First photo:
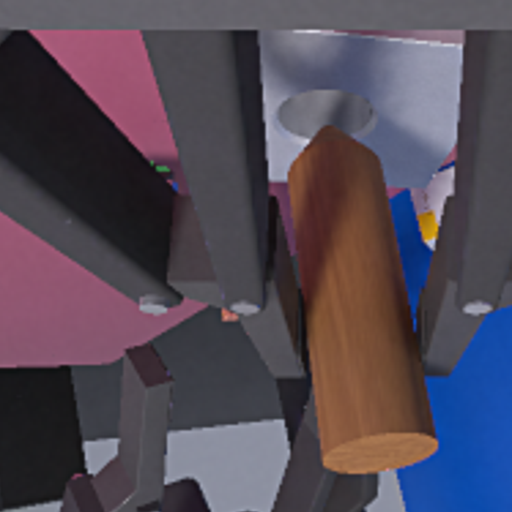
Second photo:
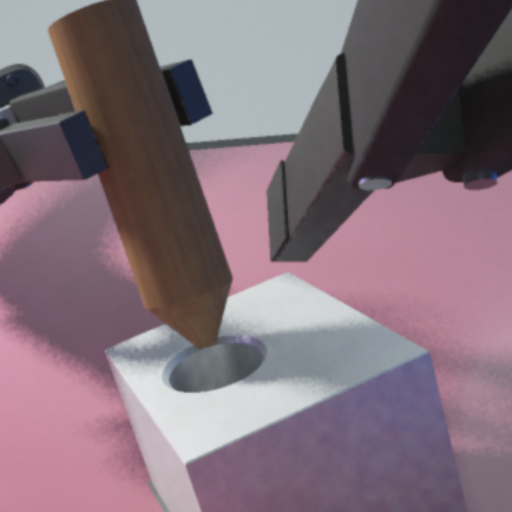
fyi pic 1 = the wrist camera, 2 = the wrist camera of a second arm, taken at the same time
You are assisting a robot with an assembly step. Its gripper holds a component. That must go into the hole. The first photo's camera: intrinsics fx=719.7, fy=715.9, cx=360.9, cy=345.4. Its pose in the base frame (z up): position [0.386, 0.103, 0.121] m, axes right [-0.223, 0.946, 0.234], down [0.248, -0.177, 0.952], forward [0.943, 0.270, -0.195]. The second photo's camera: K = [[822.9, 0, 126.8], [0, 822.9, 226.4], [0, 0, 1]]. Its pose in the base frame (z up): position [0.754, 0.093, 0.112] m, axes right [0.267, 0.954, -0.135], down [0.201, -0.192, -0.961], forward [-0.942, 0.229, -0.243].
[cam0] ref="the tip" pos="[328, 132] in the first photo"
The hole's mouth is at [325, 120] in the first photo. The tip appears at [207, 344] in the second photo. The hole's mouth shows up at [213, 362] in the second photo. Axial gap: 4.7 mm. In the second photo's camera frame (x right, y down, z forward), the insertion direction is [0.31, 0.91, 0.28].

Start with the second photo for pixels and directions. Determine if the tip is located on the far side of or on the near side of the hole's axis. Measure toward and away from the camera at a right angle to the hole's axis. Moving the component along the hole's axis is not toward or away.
Far side

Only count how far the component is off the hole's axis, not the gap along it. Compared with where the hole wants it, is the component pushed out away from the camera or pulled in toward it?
Pushed out

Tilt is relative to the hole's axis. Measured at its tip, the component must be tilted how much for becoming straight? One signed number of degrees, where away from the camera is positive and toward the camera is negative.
+14°

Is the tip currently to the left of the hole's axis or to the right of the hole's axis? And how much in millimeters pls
Left, 0.2 mm
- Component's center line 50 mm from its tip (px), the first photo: [353, 286]
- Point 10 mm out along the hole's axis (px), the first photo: [327, 153]
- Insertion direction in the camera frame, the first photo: [-0.06, -0.97, 0.24]
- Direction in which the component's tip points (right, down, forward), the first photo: [-0.14, -0.88, 0.45]
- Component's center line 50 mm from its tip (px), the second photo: [145, 168]
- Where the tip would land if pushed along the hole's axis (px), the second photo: [211, 359]
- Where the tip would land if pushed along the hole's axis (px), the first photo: [327, 117]
